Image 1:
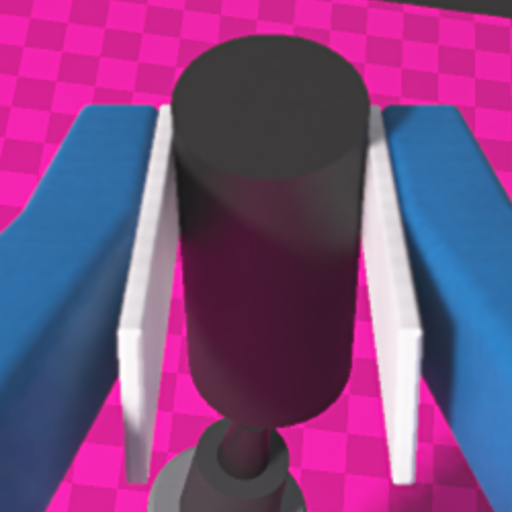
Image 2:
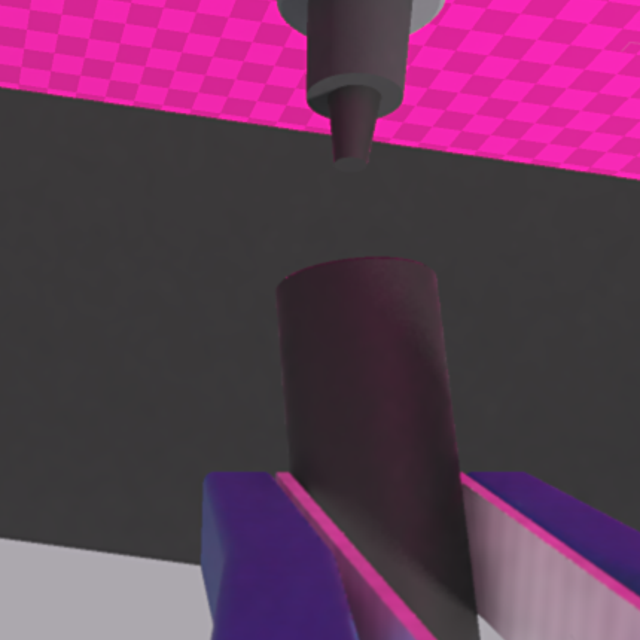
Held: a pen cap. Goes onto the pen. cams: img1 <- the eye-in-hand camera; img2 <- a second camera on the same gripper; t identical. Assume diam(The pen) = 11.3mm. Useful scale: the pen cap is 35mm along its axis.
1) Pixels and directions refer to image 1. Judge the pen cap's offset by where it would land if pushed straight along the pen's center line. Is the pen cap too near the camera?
Yes
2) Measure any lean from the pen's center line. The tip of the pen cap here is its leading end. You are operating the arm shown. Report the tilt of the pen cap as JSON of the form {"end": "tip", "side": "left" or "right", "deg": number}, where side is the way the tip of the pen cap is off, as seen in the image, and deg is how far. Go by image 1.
{"end": "tip", "side": "right", "deg": 8.4}
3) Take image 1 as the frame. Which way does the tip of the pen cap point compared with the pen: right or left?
Right
